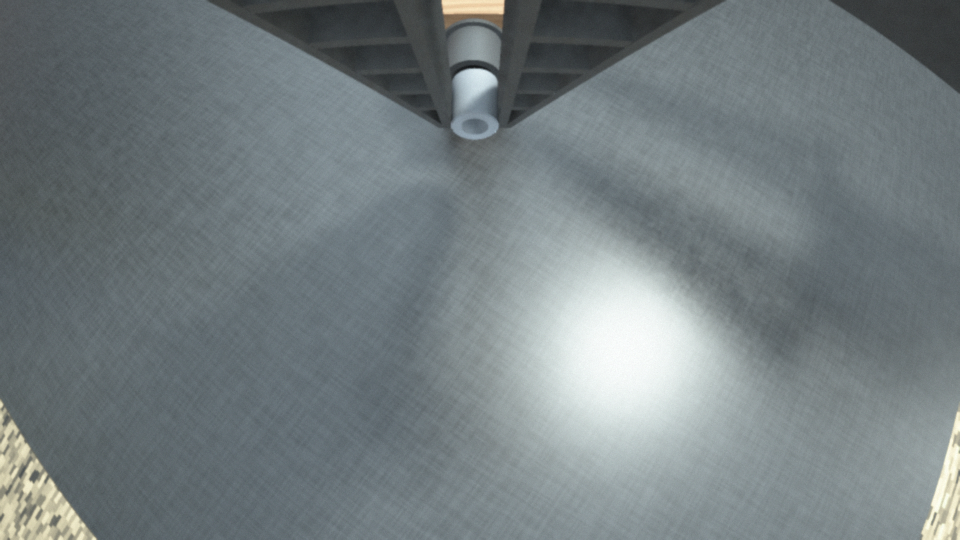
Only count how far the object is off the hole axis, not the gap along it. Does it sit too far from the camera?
No.
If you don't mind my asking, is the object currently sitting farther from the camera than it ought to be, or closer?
closer
